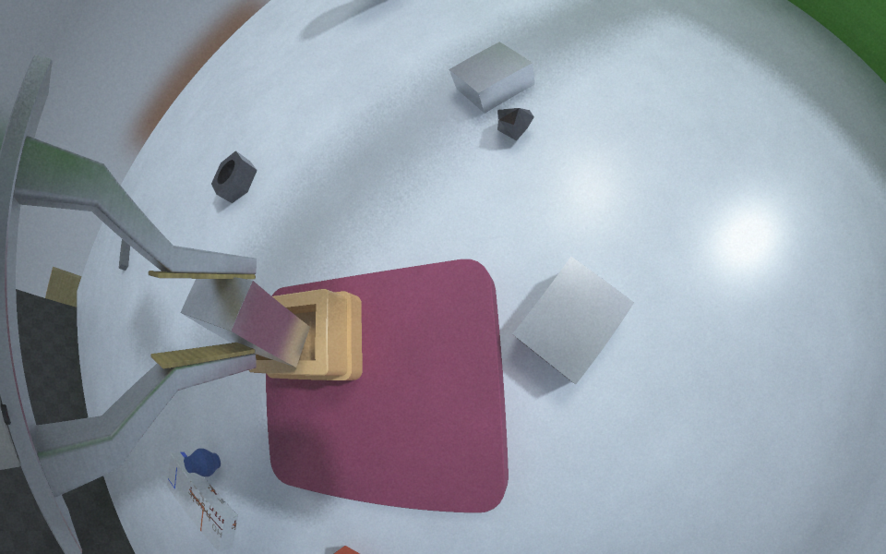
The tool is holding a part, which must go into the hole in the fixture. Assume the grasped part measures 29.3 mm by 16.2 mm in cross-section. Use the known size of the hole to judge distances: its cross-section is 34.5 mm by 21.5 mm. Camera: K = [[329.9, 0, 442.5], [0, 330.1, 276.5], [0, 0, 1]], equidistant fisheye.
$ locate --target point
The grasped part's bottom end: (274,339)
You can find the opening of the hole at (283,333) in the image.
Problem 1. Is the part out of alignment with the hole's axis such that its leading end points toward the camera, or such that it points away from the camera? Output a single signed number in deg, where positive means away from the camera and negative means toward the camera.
6.1
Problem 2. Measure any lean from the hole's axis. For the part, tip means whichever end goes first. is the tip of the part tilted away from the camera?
yes
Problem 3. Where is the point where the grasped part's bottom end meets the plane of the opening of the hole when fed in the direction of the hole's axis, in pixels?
(282,340)
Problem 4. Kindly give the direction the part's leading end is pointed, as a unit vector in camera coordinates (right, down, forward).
[0.16, 0.49, 0.86]
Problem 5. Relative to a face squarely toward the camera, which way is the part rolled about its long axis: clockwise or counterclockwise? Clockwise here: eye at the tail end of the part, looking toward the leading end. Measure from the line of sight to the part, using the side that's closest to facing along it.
Counterclockwise
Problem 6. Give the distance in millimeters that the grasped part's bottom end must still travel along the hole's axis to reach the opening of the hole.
4 mm
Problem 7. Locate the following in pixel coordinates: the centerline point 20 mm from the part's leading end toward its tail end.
(243,318)
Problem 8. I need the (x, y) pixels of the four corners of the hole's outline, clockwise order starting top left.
(256,310), (316,303), (315,360), (255,359)
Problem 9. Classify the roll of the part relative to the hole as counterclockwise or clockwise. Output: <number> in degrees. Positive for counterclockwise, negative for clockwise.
-12.4
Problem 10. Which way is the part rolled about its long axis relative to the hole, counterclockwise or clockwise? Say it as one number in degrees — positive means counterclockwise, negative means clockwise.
-12.4
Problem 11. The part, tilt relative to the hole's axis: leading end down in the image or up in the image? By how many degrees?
15.0 degrees down
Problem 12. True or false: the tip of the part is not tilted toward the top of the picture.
True
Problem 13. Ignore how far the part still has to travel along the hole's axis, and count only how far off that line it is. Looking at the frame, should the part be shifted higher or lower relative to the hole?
Higher
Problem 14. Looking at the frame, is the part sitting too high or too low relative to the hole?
Too low
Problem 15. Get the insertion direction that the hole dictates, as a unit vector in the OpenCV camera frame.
[0.29, 0.25, 0.92]
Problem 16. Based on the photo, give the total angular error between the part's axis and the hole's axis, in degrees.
16.2
